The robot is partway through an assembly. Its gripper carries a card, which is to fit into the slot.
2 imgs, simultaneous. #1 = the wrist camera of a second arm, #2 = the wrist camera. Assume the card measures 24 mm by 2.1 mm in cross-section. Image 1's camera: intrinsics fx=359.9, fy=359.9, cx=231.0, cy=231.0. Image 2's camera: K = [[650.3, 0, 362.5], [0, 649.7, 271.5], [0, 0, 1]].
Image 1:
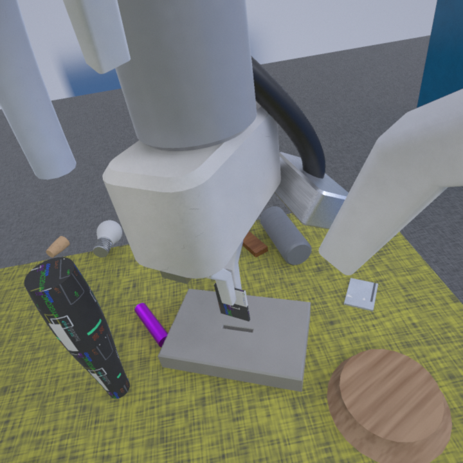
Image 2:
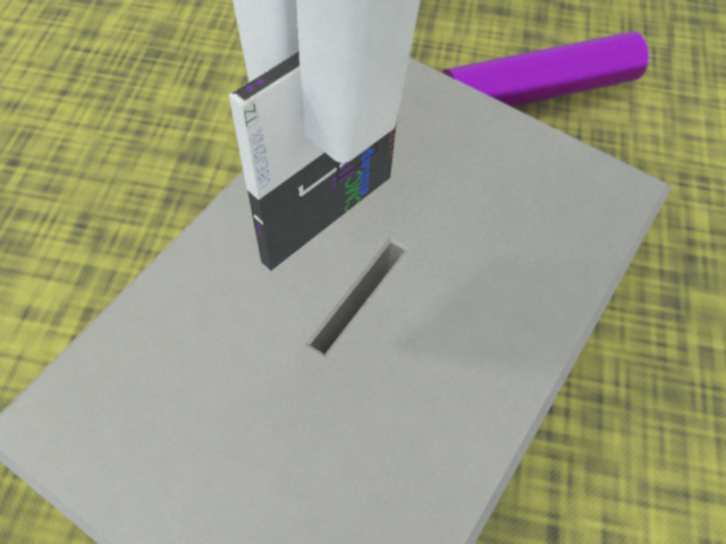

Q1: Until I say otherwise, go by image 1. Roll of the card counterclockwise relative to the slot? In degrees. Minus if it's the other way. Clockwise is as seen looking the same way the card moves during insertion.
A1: -11
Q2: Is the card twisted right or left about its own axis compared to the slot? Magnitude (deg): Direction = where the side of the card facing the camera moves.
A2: left, 11 degrees
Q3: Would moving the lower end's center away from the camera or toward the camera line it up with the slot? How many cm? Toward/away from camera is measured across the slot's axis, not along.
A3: away, 0.52 cm
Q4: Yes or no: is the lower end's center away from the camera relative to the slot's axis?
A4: no
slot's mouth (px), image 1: [237, 328]
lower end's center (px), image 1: [235, 316]
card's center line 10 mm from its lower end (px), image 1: [233, 307]
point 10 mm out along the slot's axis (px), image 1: [236, 320]
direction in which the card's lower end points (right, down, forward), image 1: [0.14, 0.78, 0.61]
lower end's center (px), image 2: [328, 218]
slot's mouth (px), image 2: [359, 294]
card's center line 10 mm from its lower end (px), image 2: [327, 175]
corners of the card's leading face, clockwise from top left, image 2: [261, 262], [380, 170], [390, 178], [270, 272]
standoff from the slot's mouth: 2.13 cm
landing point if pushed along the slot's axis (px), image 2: [330, 287]
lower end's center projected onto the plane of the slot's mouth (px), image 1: [238, 333]
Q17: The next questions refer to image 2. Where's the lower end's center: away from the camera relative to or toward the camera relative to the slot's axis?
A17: away
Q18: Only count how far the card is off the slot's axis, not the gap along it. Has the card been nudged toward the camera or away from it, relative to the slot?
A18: Away from it
